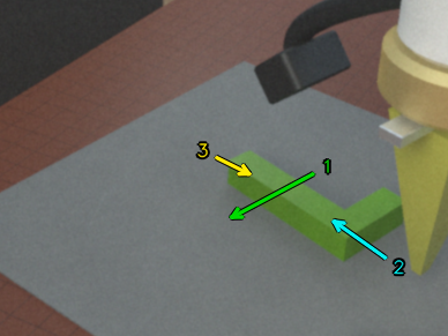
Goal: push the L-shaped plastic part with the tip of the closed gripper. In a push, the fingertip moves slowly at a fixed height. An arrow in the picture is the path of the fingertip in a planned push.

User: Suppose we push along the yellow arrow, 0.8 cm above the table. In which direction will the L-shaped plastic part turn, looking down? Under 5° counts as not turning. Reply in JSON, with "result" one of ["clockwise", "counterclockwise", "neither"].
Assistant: {"result": "neither"}
